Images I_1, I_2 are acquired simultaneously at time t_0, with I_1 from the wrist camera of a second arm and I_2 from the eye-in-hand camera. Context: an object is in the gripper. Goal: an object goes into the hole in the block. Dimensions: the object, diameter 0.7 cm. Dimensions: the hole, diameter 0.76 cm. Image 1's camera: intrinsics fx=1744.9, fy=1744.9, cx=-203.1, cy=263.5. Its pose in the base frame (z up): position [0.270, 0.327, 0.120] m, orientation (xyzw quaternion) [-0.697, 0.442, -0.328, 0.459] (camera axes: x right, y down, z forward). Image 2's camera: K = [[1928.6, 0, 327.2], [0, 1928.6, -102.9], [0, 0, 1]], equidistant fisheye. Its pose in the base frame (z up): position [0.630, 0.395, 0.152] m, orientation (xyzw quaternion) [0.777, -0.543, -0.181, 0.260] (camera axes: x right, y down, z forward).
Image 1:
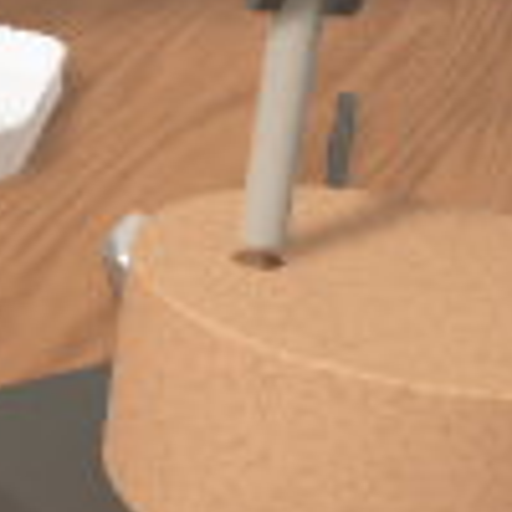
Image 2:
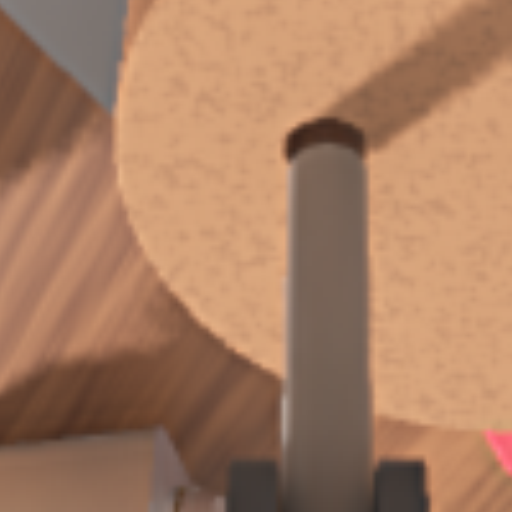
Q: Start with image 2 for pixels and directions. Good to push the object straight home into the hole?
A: Yes. It's lined up and straight, so slide it straight in.
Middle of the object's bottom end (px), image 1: (261, 242)
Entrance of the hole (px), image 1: (257, 260)
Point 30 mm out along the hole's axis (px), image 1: (289, 62)
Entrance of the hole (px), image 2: (326, 149)
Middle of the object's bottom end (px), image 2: (327, 170)
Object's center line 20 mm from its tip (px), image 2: (327, 347)
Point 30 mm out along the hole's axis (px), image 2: (325, 420)
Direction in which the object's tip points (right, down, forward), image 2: [0.00, -0.60, 0.80]
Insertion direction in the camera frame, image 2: [0.00, -0.60, 0.80]
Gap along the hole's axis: 2.8 mm
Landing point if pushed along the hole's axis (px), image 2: (327, 147)
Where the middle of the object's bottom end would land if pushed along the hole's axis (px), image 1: (258, 260)
